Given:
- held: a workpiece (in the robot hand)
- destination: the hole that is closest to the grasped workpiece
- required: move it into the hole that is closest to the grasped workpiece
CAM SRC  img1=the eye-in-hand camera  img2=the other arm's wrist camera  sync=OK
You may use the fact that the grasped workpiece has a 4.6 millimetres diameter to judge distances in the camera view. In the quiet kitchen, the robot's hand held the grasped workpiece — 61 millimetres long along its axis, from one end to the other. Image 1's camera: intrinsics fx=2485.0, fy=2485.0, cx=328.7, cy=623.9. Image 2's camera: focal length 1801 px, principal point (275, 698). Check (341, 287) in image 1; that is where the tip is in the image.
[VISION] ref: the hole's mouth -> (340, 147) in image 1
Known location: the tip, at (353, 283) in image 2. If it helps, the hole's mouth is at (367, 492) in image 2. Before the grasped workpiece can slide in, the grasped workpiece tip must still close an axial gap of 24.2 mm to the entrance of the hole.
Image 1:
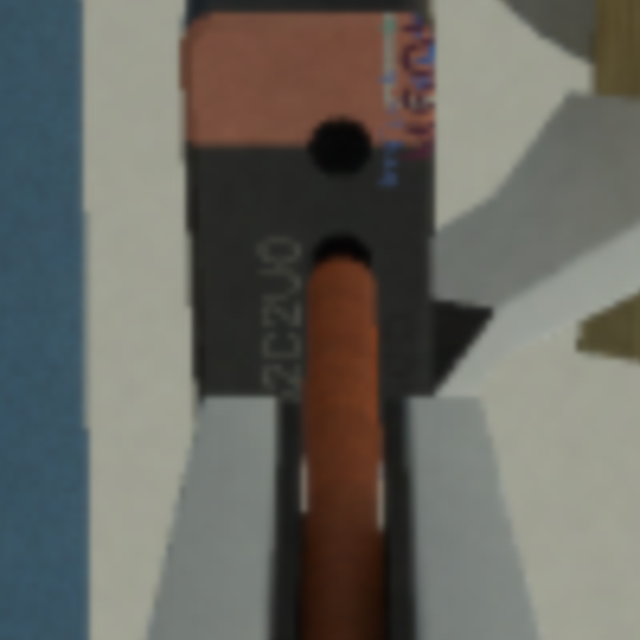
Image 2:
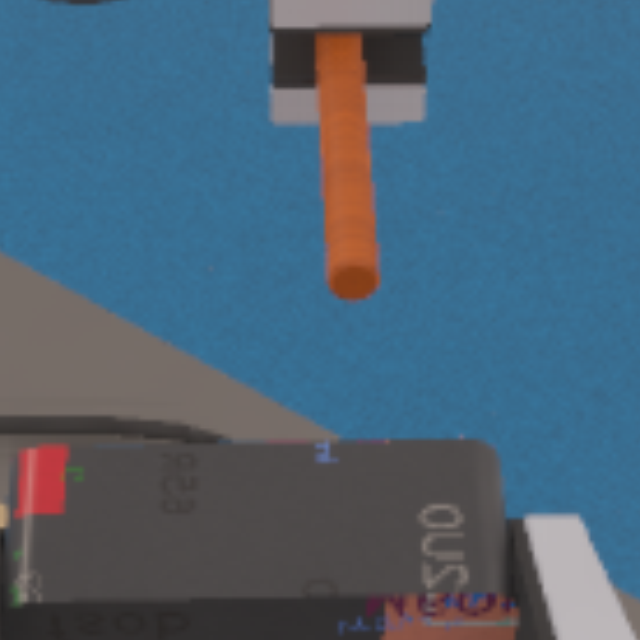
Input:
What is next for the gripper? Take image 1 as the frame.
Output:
It's lined up and straight, so push it straight in.
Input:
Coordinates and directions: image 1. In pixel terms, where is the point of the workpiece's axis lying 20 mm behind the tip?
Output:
(341, 431)
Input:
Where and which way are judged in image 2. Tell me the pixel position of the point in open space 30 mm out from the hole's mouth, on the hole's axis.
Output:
(350, 238)
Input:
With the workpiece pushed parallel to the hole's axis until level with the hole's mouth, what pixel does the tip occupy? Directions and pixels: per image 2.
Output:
(367, 492)
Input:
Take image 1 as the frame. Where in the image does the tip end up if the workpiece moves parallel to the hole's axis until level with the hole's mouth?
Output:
(340, 147)
